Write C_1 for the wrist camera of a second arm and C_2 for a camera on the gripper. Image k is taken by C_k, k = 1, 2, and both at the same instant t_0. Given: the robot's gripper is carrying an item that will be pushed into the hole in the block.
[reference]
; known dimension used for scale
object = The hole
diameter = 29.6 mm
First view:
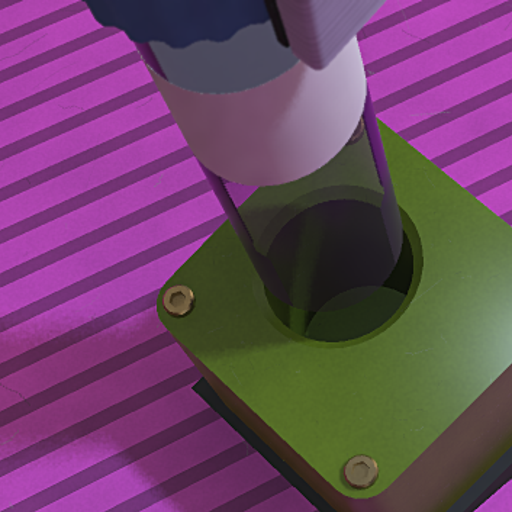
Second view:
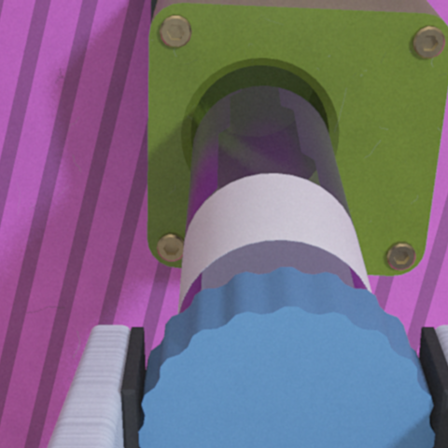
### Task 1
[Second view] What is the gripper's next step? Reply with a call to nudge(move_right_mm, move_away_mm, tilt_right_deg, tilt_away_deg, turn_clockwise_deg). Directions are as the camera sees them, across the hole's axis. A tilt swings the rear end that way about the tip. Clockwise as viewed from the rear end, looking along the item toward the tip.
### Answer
nudge(0.0, 0.2, 0, 0, 0)

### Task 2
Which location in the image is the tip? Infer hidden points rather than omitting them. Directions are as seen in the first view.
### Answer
(327, 242)

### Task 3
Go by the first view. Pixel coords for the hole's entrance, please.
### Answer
(335, 266)

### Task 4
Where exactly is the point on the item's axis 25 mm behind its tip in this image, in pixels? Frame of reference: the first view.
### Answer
(303, 180)

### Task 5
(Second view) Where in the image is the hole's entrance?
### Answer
(260, 137)

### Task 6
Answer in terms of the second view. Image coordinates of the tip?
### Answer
(261, 152)

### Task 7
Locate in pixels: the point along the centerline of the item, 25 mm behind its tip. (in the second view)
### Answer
(265, 196)

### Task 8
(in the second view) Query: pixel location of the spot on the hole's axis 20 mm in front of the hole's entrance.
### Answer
(263, 168)

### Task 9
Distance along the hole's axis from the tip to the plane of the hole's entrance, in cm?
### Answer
1.09 cm

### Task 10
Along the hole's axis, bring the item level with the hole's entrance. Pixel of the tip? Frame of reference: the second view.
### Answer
(260, 136)

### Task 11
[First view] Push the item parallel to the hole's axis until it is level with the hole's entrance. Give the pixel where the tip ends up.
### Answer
(336, 265)
